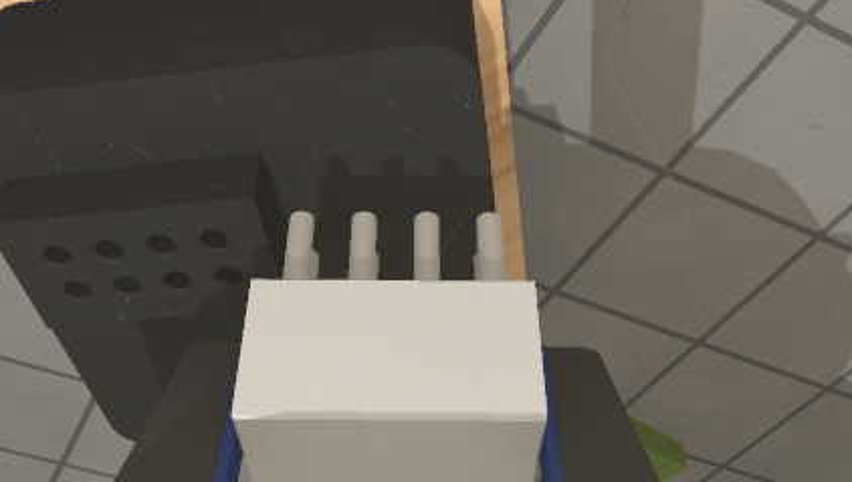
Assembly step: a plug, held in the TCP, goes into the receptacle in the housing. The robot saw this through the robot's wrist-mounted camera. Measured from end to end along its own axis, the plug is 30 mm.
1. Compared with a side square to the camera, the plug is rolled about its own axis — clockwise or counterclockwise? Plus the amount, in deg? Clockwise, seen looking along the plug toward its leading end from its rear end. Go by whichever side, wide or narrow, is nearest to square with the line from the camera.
Counterclockwise, 2 deg

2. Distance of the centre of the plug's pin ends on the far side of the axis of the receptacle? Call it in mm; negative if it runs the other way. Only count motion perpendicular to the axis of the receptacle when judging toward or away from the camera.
-24.0

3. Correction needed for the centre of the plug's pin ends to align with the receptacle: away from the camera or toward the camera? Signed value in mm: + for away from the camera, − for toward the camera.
+24.0

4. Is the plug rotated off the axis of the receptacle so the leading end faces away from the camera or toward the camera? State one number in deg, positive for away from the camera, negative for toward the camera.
-6

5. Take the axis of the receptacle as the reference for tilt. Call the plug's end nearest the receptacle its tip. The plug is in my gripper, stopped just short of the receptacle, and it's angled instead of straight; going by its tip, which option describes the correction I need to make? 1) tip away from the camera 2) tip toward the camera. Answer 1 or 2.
1

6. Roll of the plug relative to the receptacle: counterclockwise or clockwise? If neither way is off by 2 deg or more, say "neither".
Clockwise
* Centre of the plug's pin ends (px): (396, 238)
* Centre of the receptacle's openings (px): (143, 267)
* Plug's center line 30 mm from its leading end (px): (390, 453)

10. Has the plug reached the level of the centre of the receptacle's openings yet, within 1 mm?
No
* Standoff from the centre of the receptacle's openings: 10.0 mm
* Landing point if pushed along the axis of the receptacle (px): (396, 187)
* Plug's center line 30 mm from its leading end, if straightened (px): (393, 437)
